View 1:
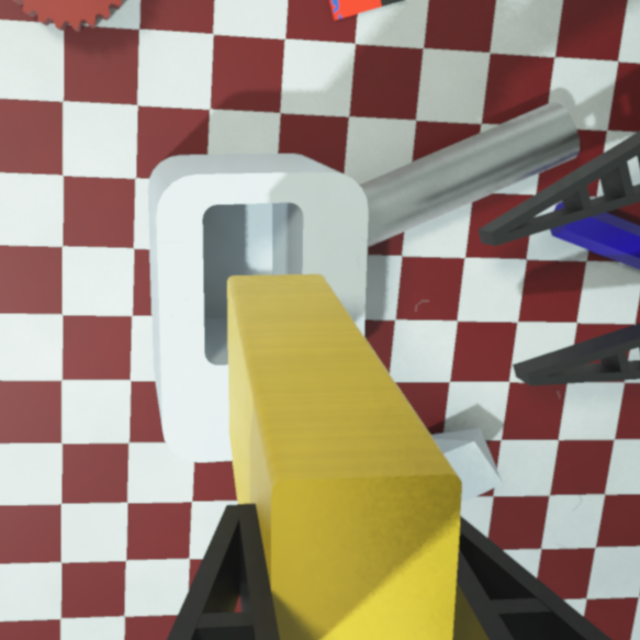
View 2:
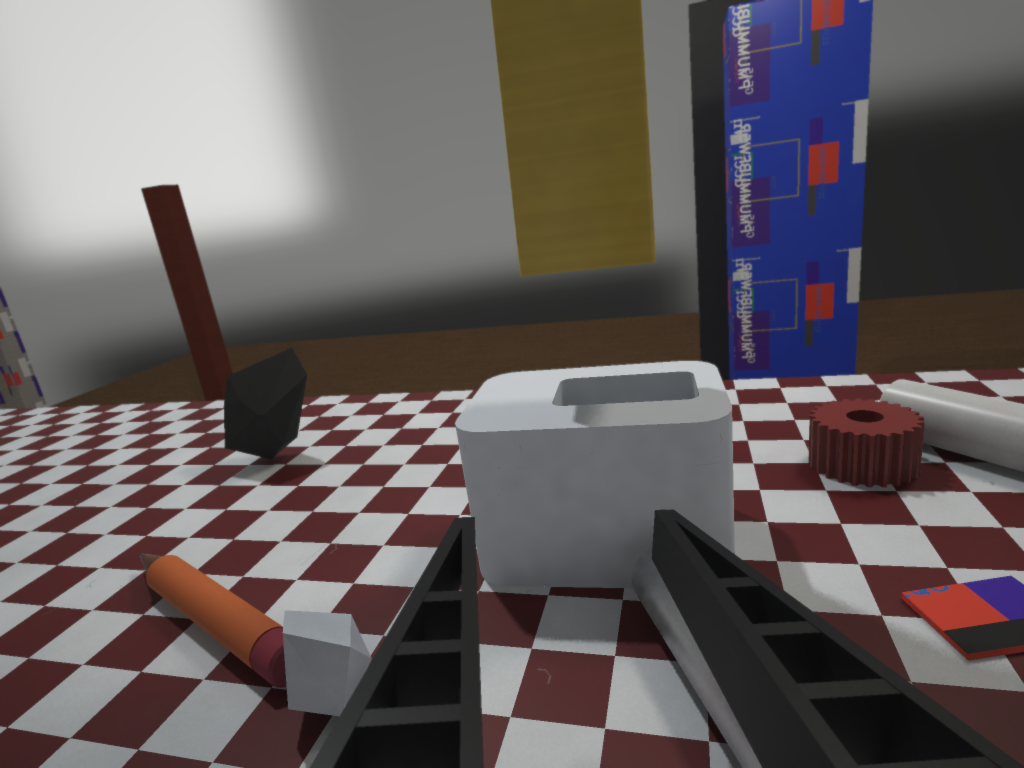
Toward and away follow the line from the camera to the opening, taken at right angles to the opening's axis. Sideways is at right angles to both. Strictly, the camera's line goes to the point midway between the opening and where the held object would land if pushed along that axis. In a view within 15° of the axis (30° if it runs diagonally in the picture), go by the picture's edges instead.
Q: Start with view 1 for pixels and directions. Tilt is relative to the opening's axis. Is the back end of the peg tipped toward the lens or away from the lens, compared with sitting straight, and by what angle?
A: Toward the lens, 2.3°
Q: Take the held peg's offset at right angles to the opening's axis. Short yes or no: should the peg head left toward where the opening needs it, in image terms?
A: No
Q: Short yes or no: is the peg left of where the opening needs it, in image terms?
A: Yes
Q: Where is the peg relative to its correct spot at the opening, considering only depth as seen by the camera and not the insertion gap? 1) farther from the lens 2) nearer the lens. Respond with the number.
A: 1
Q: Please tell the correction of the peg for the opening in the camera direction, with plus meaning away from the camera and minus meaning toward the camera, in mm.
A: -7 mm
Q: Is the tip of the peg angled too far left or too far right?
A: Too far right
